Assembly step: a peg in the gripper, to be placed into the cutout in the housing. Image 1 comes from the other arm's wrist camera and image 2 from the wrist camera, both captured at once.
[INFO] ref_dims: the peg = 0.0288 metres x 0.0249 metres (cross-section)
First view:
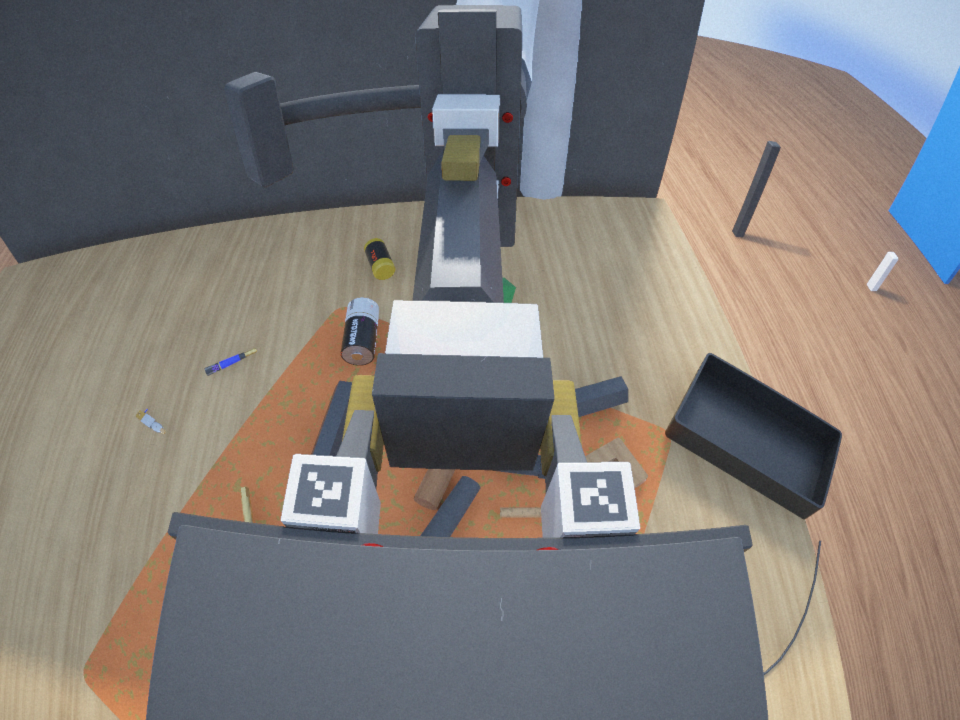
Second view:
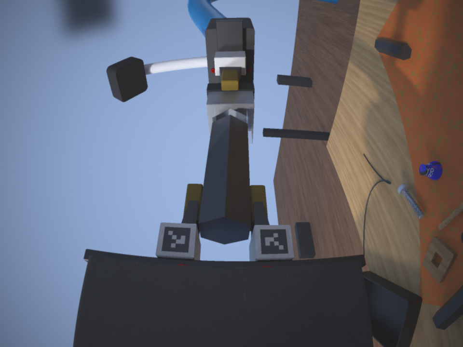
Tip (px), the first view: (457, 315)
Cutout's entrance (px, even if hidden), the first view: (464, 342)
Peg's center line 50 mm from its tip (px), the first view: (460, 217)
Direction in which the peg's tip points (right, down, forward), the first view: [0.01, 0.80, -0.60]
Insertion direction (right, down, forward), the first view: [0.00, 0.79, -0.62]
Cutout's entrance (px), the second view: (230, 125)
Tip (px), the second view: (229, 131)
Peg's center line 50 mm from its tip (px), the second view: (226, 183)
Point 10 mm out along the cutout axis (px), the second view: (230, 133)
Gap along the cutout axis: 0.0100 m
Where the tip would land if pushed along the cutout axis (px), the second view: (229, 123)
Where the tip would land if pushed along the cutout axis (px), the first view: (456, 340)
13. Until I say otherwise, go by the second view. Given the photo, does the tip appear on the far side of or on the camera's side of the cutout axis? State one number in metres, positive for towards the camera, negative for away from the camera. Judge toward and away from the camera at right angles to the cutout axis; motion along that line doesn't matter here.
0.0024
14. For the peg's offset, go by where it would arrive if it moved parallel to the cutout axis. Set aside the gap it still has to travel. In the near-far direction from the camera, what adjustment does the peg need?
Move it farther from the camera.
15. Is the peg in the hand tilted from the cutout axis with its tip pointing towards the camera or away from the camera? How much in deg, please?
Away, 0.5 degrees
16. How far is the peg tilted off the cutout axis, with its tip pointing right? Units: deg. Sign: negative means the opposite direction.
1.2
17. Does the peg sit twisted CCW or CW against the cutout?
It sits twisted 2.9° CW.
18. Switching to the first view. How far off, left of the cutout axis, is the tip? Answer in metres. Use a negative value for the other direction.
0.0024
